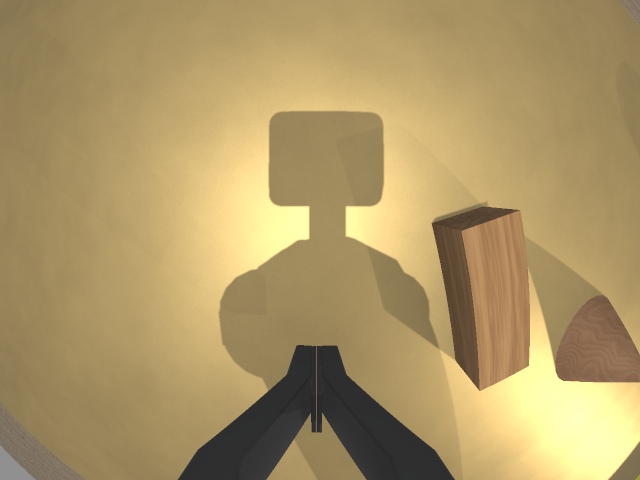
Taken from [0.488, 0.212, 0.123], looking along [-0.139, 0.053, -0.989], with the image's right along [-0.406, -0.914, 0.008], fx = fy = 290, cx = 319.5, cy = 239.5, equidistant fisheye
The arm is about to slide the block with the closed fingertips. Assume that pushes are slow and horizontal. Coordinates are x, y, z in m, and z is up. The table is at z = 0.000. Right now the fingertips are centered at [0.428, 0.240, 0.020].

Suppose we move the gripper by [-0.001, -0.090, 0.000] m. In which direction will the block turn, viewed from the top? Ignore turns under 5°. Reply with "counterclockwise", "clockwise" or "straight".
clockwise
